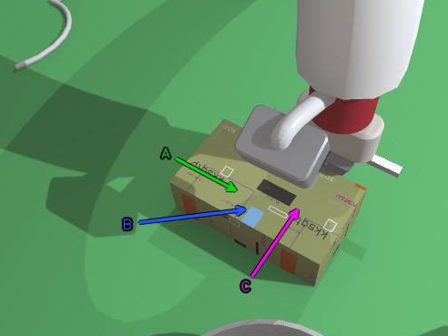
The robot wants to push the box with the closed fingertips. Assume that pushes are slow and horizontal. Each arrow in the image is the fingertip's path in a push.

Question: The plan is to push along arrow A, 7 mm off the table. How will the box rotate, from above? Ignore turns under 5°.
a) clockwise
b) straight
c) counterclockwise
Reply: b
